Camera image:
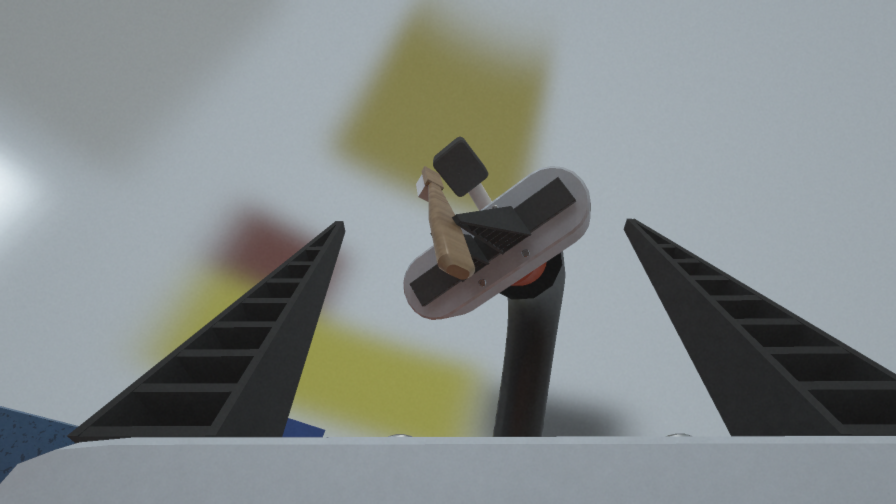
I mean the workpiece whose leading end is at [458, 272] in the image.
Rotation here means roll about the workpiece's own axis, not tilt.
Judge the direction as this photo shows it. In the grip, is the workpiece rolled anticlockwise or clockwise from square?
anticlockwise
